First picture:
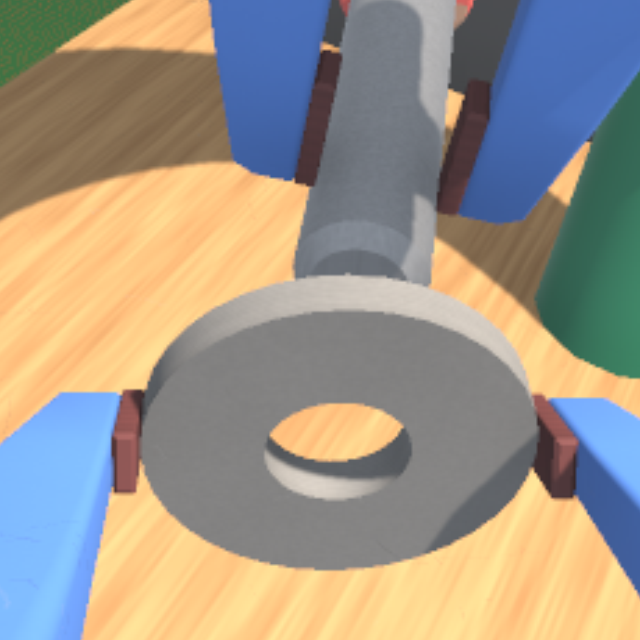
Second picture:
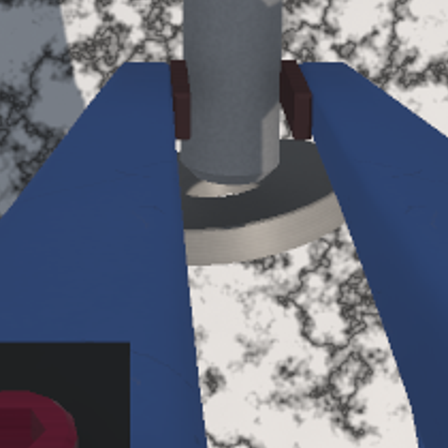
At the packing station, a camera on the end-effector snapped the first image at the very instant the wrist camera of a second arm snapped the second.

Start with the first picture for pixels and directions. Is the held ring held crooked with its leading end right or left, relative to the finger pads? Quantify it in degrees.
0°

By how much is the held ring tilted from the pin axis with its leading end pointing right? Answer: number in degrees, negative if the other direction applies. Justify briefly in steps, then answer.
Leading end at (334, 414)
10 mm back along its center line: (341, 491)
If it were straight, that would be at (323, 489)
The difference has a component of 18.2 px right
At about 10.22 px/mm, that's 18.2 / 10.22 = 1.8 mm
Its tail end leans asin(1.8 / 10) = 10° that way, so its leading end points left
Final answer: -10

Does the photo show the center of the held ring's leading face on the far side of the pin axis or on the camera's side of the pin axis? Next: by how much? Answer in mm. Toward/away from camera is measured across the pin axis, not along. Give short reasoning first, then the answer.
The first picture: leading end at (334, 414), pin at (359, 287)
The second picture: leading end at (224, 179), pin at (229, 173)
Let g be the gap along the axis, d the offset away from the first picture's camera, and s the offset to the right in the first picture
s ≈ -0.5 mm
In the first picture it looks 13.5 mm out along the axis: 0.67 g + 0.75 d = 13.5
In the second picture it looks 0.9 mm out along the axis: 0.95 g - 0.31 d - 0.01 s = 0.9
Solving: g = 5.3 mm, d = 13.3 mm
Final answer: far side, 13.3 mm

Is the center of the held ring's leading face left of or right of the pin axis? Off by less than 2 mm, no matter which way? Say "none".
none
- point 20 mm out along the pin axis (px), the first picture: (336, 435)
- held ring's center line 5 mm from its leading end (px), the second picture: (229, 209)
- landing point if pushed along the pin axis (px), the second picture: (225, 146)
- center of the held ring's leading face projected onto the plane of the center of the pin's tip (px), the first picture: (340, 378)

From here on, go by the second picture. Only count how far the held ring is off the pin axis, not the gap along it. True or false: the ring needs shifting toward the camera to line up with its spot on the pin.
True

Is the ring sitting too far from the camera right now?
Yes
